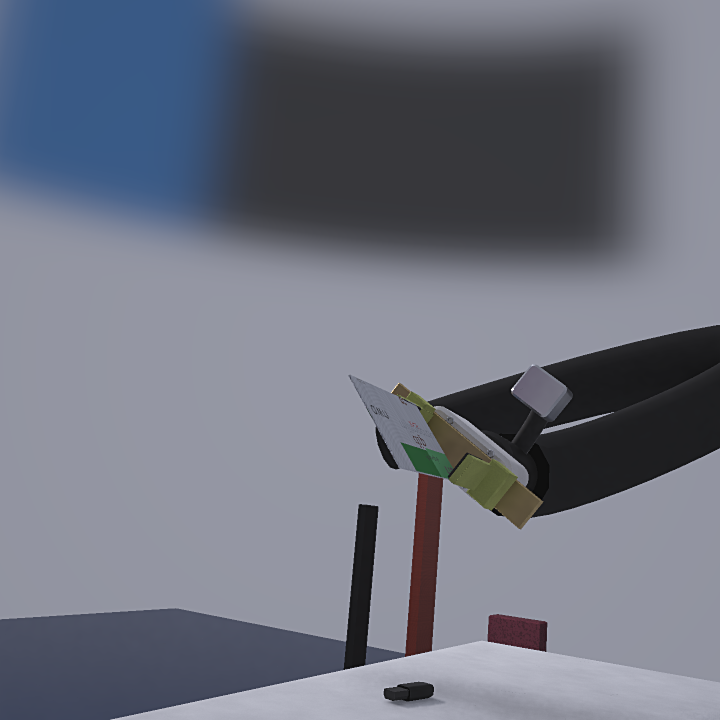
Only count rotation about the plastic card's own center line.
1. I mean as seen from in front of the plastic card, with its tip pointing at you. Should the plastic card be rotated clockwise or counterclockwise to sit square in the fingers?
counterclockwise
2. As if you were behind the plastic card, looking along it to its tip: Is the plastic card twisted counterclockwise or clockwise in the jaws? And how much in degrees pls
18.6° counterclockwise
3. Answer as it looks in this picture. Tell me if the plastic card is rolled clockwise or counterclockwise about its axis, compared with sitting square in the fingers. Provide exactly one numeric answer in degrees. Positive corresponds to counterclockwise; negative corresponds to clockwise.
-18.6
